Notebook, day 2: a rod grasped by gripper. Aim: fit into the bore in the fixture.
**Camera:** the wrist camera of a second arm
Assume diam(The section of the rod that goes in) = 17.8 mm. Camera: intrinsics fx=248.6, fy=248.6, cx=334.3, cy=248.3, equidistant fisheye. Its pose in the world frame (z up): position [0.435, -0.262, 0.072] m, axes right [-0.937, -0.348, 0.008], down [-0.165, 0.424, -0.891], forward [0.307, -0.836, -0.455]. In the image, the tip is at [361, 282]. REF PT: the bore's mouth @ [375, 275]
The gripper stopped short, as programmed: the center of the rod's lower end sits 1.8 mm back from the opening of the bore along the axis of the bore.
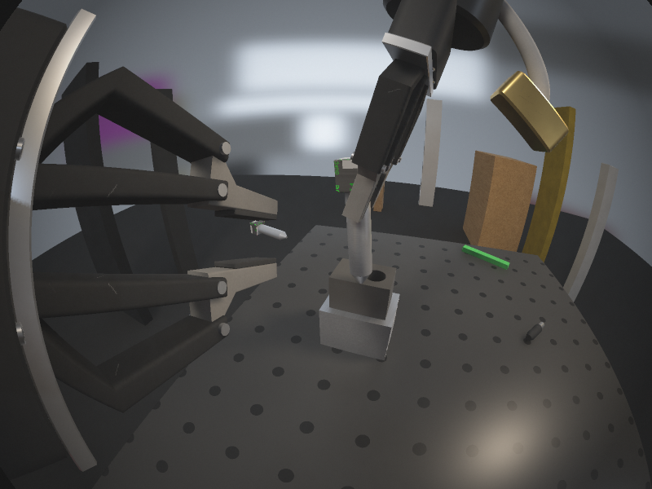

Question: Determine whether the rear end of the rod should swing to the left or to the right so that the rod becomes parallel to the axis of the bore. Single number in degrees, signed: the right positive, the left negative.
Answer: 5
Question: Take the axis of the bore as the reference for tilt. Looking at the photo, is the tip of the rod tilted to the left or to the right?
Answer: To the right.
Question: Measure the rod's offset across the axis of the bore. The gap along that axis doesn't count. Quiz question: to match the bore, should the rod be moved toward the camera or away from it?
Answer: Away from it
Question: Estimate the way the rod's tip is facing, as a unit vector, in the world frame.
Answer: [-0.10, 0.02, -1.00]
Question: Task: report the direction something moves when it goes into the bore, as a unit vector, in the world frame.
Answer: [0.00, 0.00, -1.00]
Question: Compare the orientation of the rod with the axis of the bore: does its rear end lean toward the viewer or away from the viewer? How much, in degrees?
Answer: 2° away
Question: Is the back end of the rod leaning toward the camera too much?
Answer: No
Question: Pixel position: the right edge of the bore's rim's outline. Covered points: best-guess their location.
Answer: [385, 276]
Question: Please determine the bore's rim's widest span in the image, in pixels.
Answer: 21
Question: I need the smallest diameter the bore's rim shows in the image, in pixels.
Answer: 11
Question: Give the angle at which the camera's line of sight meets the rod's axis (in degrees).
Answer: 58
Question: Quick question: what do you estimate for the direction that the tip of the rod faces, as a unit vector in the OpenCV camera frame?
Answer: [0.08, 0.91, 0.41]
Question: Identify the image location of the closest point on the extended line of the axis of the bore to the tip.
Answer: [375, 273]
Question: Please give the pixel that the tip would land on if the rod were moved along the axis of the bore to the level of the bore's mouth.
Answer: [361, 284]
